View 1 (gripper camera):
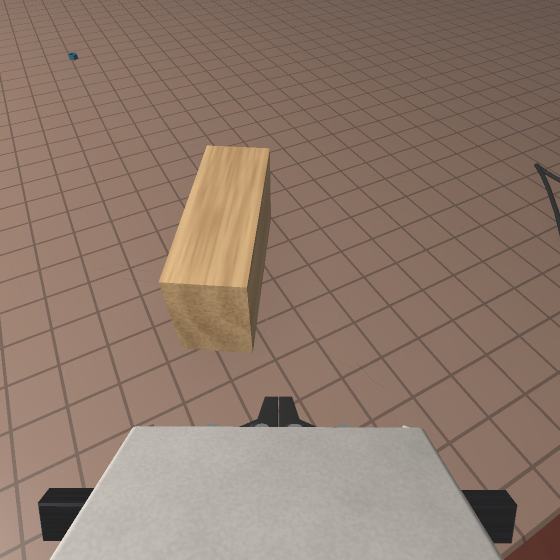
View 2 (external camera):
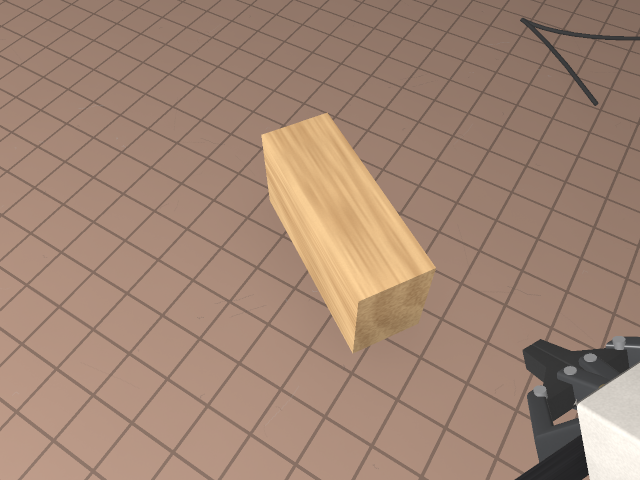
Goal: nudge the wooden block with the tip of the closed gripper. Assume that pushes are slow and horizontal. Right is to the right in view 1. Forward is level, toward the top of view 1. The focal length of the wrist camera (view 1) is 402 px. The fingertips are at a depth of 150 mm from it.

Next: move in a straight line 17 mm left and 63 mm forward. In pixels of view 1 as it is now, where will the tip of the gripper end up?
[242, 280]

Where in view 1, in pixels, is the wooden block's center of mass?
[228, 242]

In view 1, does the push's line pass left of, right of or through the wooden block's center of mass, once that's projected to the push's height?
Through it

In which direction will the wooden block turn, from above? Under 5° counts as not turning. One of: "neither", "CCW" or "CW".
neither

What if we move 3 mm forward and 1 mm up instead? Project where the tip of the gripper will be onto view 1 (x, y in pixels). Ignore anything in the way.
[278, 399]

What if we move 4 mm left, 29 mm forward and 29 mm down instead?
[269, 374]
